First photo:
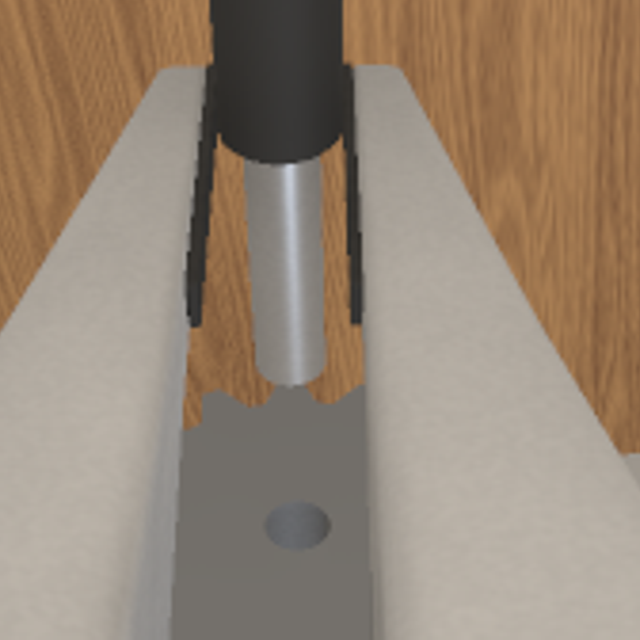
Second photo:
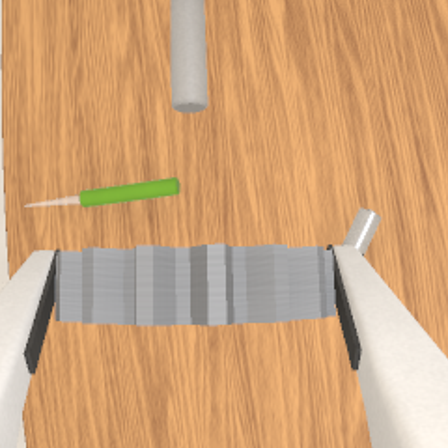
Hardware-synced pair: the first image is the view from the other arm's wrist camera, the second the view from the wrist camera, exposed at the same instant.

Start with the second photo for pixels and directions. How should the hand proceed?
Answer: It's lined up and straight, so push it straight on.
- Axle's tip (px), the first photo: (290, 364)
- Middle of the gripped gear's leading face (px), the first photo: (297, 525)
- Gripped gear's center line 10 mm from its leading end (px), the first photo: (298, 570)
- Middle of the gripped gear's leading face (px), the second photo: (193, 257)
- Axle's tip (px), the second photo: (189, 108)
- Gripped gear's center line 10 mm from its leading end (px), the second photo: (194, 311)
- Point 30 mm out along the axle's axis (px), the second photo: (193, 262)
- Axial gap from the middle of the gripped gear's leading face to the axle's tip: 29 mm
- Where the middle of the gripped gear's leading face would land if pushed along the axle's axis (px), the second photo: (189, 108)
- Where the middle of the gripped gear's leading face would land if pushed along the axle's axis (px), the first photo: (290, 364)
